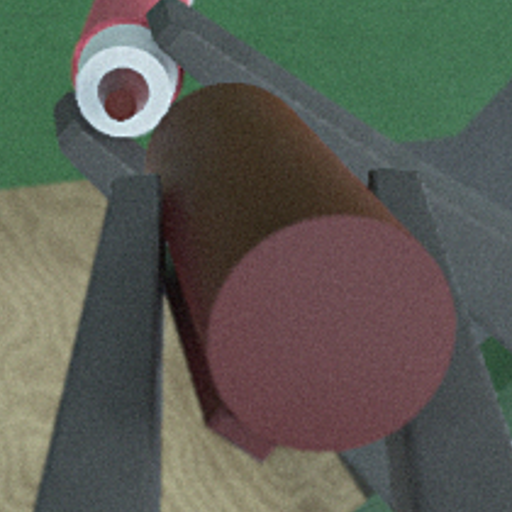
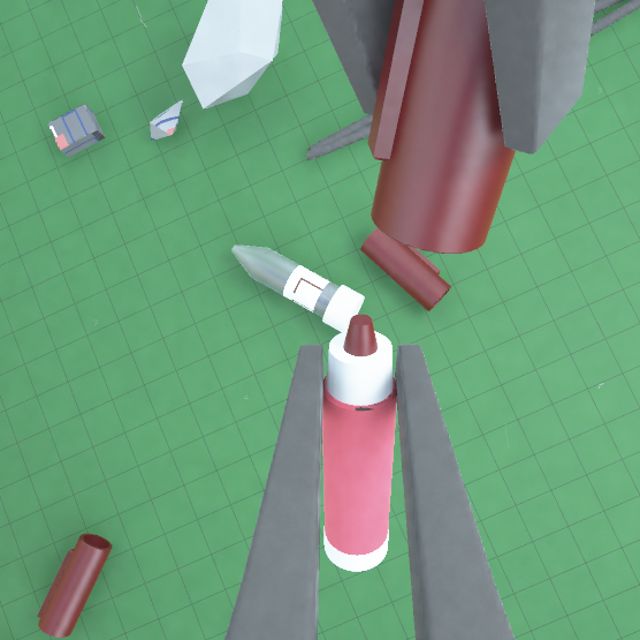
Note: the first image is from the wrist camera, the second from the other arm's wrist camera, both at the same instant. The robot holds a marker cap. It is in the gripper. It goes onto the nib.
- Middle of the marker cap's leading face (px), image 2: (428, 225)
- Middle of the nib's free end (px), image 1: (120, 106)
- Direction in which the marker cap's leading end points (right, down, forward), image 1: [-0.14, -0.27, 0.95]
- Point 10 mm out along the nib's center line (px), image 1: (115, 129)
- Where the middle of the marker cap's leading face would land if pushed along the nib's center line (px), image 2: (417, 347)
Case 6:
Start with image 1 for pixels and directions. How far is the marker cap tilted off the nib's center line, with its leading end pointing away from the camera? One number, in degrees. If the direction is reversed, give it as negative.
6
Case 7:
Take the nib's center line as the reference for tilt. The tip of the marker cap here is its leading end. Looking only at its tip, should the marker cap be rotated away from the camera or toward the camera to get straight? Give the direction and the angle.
Toward the camera, 6°
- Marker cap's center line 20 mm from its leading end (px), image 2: (461, 99)
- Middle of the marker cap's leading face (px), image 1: (228, 164)
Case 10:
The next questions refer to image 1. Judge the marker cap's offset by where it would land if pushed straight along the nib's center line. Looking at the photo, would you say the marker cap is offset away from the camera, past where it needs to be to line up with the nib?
No
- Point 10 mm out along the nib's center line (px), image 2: (362, 275)
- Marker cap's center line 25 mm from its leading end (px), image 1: (267, 228)
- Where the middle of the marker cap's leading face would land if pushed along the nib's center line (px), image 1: (226, 102)
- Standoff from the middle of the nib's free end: 24.2 mm
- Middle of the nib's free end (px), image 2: (361, 319)
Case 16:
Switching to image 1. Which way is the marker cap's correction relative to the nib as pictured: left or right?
Left
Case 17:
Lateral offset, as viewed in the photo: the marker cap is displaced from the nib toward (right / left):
Right
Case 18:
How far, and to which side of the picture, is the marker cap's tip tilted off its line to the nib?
7° to the left
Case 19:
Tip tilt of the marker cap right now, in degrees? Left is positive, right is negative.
+7°
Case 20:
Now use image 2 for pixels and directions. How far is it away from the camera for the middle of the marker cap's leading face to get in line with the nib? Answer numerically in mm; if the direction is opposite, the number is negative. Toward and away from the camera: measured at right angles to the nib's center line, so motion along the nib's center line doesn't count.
8.5
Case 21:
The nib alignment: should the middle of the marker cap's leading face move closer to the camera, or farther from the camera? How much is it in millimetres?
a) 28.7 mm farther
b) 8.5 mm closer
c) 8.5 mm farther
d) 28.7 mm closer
c
